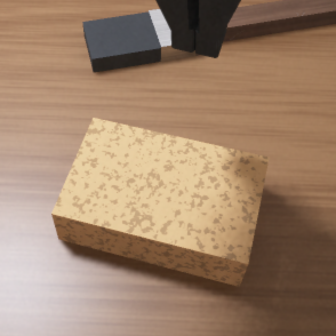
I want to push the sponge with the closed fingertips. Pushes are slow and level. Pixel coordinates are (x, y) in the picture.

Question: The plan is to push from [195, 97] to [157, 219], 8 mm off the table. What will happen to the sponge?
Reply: It slides along with almost no turn.
